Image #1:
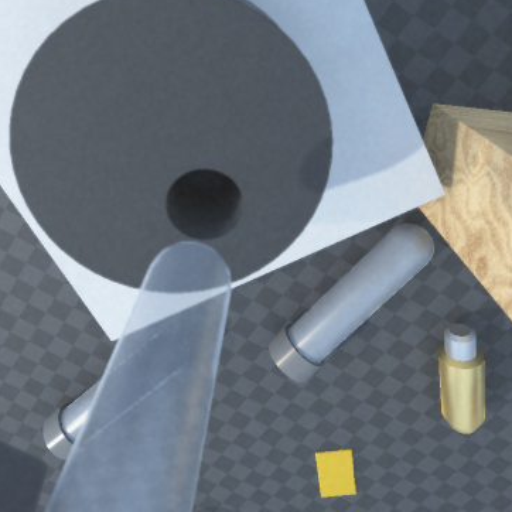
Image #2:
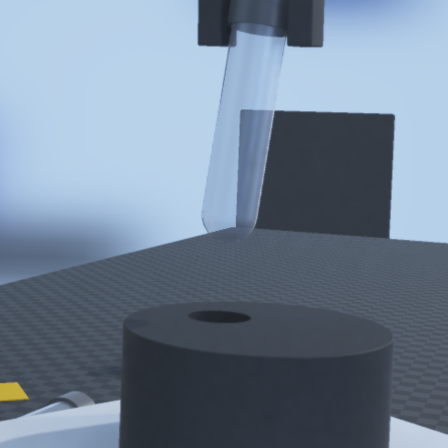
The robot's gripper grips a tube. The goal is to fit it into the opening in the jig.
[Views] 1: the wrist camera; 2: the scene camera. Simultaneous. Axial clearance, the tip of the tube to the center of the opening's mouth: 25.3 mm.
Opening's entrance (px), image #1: (204, 205)
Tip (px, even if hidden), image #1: (195, 261)
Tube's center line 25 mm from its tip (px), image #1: (175, 328)
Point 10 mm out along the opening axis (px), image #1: (203, 220)
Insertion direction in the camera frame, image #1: [0.04, -0.36, 0.93]
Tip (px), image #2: (224, 241)
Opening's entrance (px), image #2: (219, 316)
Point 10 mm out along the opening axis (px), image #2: (220, 287)
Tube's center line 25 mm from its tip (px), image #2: (236, 170)
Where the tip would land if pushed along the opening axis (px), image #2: (222, 314)
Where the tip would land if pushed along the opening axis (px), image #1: (198, 216)
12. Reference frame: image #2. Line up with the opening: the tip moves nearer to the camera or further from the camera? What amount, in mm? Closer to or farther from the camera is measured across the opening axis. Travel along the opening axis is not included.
3.8 mm nearer
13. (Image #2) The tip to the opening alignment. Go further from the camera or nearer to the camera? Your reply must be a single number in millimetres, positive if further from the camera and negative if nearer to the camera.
-3.8
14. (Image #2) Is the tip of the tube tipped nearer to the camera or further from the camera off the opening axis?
Nearer
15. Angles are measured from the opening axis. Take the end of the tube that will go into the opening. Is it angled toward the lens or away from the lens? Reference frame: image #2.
Toward the lens
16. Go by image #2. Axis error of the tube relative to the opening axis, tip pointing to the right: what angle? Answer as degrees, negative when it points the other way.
-7
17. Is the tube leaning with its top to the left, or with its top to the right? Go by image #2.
Top to the right
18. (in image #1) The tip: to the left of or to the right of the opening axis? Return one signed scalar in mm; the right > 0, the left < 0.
-1.7
